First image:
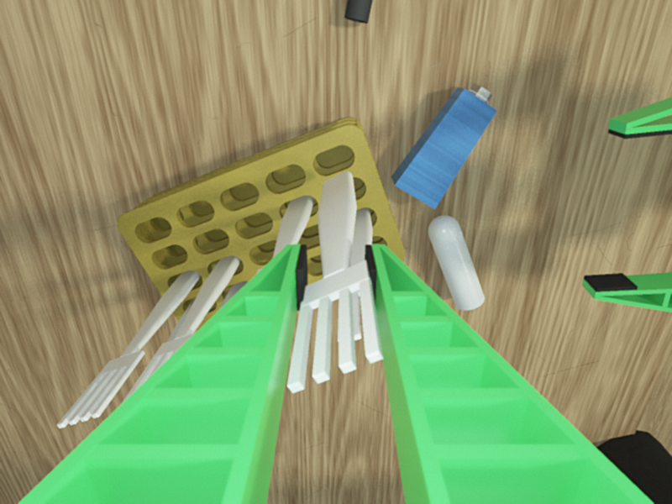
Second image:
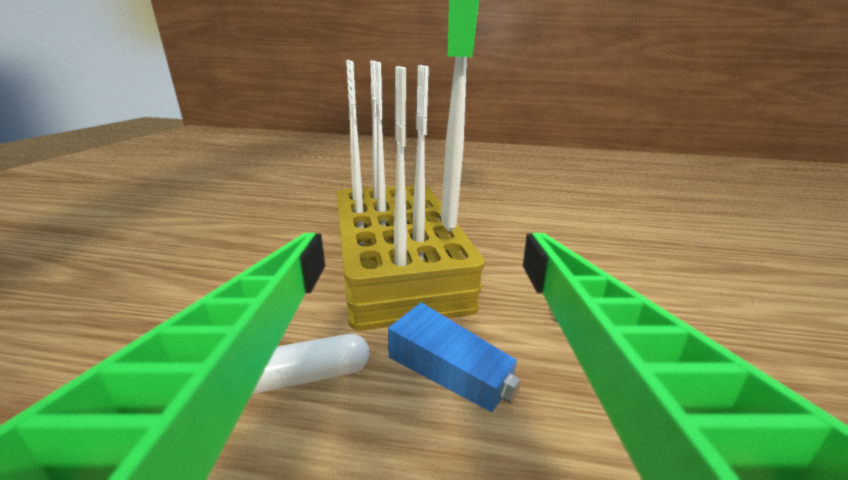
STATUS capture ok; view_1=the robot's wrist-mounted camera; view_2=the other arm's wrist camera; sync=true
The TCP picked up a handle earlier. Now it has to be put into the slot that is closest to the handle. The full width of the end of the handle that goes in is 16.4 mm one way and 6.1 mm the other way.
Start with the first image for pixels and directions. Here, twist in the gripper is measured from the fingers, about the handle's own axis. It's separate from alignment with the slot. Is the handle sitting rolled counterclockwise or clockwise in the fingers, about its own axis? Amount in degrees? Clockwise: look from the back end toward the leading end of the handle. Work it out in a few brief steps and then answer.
Across its leading end, its midline runs from (329, 183) to (346, 175)
Square in the fingers, that would run from (328, 179) to (346, 179)
So it's rolled about 26° counterclockwise
=> counterclockwise, 26 deg

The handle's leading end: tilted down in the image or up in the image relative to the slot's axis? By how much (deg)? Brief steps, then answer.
Leading end at (337, 179)
50 mm back along its center line: (337, 209)
If it were straight, that would be at (334, 210)
The difference has a component of 0.8 px up in the image
At about 2.37 px/mm, that's 0.8 / 2.37 = 0.3 mm
Its back end leans asin(0.3 / 50) = 0° that way
=> 0 deg

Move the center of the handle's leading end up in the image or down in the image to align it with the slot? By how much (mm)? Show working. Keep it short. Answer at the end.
Leading end at (337, 179), slot at (333, 160)
Gap along the axis ≈ 18.0 mm
Pushed straight in, it lands at (338, 171)
Its miss has a component of 11.0 px down in the image
Scale that way ≈ 1.8 px/mm
Offset = 11.0 / 1.8 = 6.1 mm
=> up, 6.1 mm

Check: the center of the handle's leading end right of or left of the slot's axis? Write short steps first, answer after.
Leading end at (337, 179), slot at (333, 160)
Gap along the axis ≈ 18.0 mm
Pushed straight in, it lands at (338, 171)
Its miss has a component of 4.5 px right
Scale that way ≈ 1.8 px/mm
Offset = 4.5 / 1.8 = 2.5 mm
=> right

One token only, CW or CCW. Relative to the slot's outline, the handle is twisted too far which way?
CCW

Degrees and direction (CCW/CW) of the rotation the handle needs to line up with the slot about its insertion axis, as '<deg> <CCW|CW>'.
5 CW
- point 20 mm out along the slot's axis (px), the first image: (332, 168)
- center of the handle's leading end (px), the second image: (448, 227)
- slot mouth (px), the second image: (455, 251)
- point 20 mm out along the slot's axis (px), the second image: (457, 224)
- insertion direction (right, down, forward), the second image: [-0.03, 0.89, 0.46]
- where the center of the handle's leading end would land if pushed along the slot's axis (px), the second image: (446, 252)

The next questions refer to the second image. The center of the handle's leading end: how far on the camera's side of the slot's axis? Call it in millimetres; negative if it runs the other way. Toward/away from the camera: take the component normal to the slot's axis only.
2.4

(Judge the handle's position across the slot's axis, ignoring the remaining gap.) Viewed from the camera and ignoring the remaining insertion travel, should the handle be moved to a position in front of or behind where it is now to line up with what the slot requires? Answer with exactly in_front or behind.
behind
